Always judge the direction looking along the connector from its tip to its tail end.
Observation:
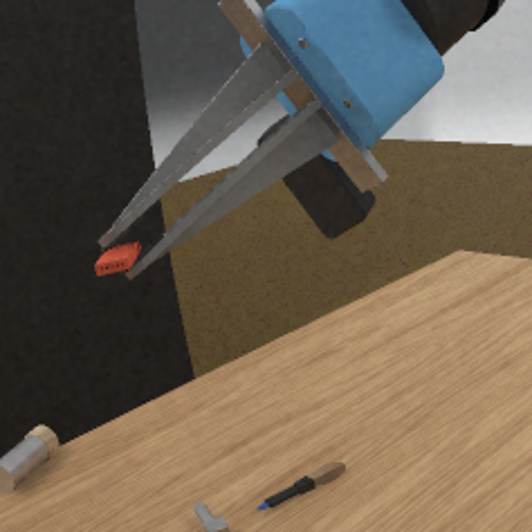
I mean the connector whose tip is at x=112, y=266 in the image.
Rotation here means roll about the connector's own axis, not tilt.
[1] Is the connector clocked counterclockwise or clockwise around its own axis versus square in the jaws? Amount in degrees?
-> Clockwise, 27 degrees
